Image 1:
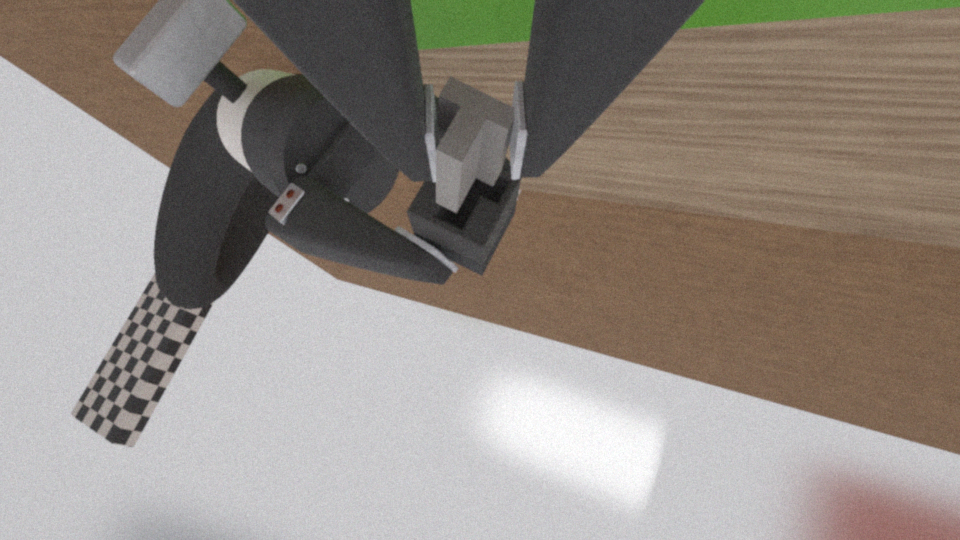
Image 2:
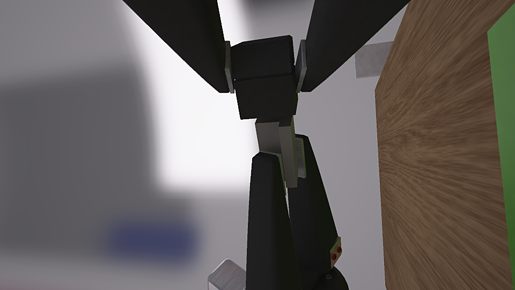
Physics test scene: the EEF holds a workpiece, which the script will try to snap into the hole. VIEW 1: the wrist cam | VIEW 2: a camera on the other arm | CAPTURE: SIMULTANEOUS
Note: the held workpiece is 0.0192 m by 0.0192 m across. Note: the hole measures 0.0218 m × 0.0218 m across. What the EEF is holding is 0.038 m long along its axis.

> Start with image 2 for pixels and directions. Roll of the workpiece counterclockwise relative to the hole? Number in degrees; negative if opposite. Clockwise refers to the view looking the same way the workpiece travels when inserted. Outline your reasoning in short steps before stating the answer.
Across its tip, its midline runs from [255, 120] to [291, 118]
Matched to the hole, that would run from [255, 120] to [291, 118]
So it's rolled about 0°
Final answer: 0
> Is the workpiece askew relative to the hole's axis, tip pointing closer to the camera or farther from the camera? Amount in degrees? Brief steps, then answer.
Tip at [273, 119]
20 mm back along its center line: [277, 152]
If it were straight, that would be at [278, 153]
The difference has a component of 1.3 px farther from the camera
At about 0.76 px/mm, that's 1.3 / 0.76 = 1.7 mm
Its tail end leans asin(1.7 / 20) = 5° that way, so its tip points closer to the camera
Final answer: 5° closer
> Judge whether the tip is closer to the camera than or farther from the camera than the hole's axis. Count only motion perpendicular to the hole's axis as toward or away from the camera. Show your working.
Image 2: tip at [273, 119], hole at [271, 109]
Image 1: tip at [460, 182], hole at [464, 193]
Let g be the gap along the axis, d the offset away from image 2's camera, and s the offset to the right in image 2
s ≈ 0.6 mm
In image 2 it looks 5.5 mm out along the axis: 0.96 g - 0.28 d = 5.5
In image 1 it looks -1.1 mm across the axis (right is positive): 0.77 d + 0.63 s = -1.1
Solving: g = 5.2 mm, d = -1.9 mm
Final answer: closer
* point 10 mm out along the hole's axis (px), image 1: [463, 180]
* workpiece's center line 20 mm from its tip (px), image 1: [463, 154]
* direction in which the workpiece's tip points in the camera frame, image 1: [-0.08, 0.22, 0.97]
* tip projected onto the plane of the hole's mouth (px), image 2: [272, 110]
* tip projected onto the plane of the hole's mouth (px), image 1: [460, 189]
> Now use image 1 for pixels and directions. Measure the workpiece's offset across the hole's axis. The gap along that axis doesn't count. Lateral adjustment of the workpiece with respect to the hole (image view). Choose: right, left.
Right
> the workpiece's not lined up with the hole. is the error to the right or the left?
to the left
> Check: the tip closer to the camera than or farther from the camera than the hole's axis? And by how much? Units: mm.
1.7 mm farther
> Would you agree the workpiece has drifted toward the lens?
No
